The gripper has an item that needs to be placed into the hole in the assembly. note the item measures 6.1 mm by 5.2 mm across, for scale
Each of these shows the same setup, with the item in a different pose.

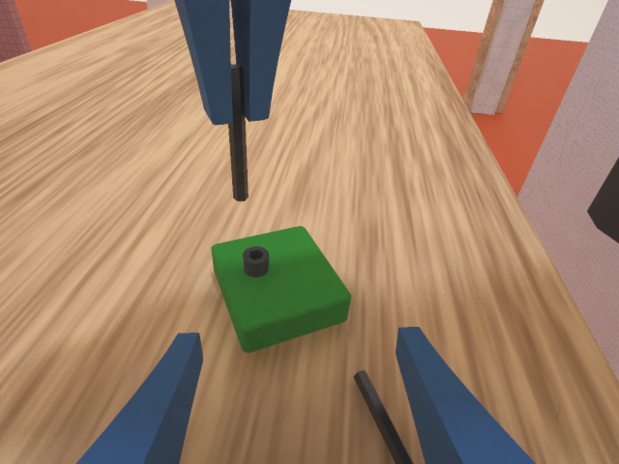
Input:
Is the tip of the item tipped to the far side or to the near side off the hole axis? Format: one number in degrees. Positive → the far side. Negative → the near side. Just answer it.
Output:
0
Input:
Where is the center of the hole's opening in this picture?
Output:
(255,254)
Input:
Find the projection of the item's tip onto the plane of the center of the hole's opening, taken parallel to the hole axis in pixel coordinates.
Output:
(243,253)
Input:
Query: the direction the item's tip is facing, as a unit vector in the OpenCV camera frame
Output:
[-0.06, 0.79, 0.61]
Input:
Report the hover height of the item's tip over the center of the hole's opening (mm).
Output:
30 mm

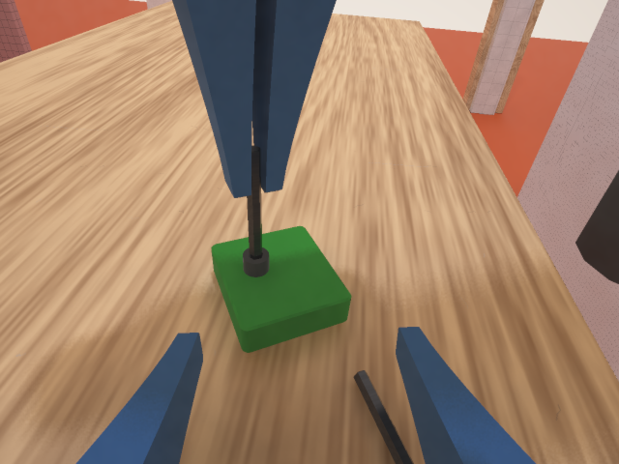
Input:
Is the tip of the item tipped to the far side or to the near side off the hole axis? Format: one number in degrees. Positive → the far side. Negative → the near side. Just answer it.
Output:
0
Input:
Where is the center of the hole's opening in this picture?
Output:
(255,254)
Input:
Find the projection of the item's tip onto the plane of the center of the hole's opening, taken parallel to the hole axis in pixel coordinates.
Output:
(255,254)
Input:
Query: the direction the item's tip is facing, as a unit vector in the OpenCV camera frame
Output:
[-0.06, 0.79, 0.61]
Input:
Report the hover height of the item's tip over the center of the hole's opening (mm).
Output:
1 mm

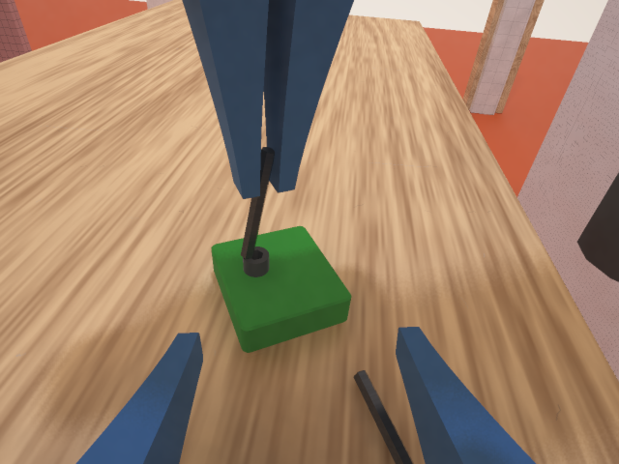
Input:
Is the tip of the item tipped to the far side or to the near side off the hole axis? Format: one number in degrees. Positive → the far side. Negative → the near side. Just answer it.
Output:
-4
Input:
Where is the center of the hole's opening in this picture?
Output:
(255,254)
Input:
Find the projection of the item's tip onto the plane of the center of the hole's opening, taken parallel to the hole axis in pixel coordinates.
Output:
(247,256)
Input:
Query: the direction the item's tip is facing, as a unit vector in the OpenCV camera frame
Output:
[-0.24, 0.82, 0.53]
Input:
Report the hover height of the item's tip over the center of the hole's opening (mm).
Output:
1 mm

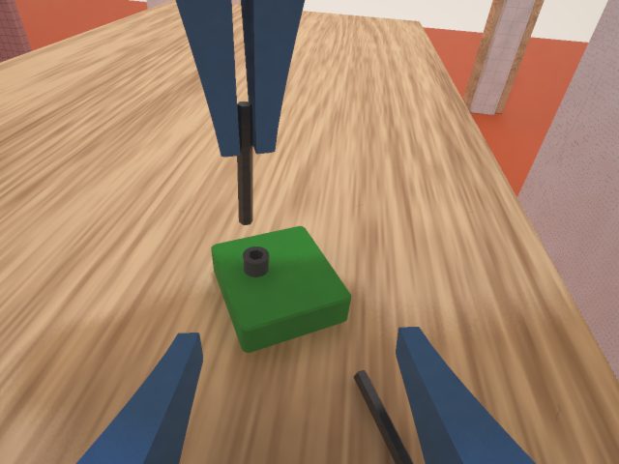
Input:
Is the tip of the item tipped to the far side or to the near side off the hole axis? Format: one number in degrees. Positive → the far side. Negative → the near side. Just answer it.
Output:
0
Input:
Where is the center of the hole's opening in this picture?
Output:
(255,254)
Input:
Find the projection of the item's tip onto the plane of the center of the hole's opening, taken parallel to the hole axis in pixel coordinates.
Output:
(247,251)
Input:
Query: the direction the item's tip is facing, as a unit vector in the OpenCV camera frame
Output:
[-0.09, 0.79, 0.60]
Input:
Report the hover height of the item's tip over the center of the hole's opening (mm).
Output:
17 mm
